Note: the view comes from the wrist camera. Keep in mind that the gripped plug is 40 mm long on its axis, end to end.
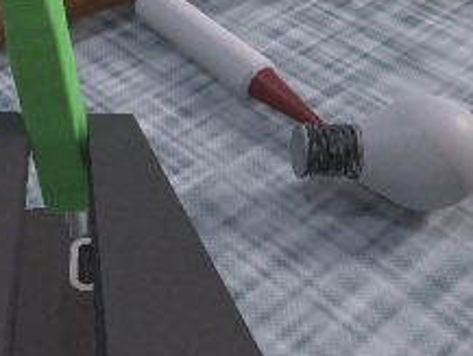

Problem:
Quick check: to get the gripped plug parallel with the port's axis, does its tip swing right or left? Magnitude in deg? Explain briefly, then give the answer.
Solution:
Tip at [78, 219]
30 mm back along its center line: [40, 43]
If it were straight, that would be at [84, 49]
The difference has a component of 45.0 px left
At about 7.87 px/mm, that's 45.0 / 7.87 = 5.7 mm
Its rear end leans asin(5.7 / 30) = 11° that way, so its tip points right
Final answer: left, 11°
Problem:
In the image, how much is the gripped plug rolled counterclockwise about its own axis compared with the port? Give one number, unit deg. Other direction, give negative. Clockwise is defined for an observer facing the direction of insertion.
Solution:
2
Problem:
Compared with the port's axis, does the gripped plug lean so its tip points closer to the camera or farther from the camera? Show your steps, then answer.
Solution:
If it were straight, the gripped plug would be seen about 45° from end-on
It's seen about 50° from end-on
Its rear end leans 50 - 45 = 5° farther from the camera, so its tip points closer to the camera
Final answer: closer
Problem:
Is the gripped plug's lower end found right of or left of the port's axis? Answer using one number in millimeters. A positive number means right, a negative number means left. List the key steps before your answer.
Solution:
Tip at [78, 219], port at [86, 263]
Gap along the axis ≈ 11.6 mm
Pushed straight in, it lands at [76, 273]
Its miss has a component of 9.8 px left
Scale that way ≈ 6.46 px/mm
Offset = 9.8 / 6.46 = 1.5 mm
Final answer: -1.5
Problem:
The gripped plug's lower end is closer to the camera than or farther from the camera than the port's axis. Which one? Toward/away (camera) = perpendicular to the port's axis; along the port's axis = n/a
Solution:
closer
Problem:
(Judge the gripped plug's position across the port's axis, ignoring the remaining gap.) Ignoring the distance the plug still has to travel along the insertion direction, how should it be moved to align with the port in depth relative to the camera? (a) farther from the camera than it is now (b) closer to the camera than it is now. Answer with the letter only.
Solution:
a
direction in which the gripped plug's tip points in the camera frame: [0.19, 0.83, 0.53]
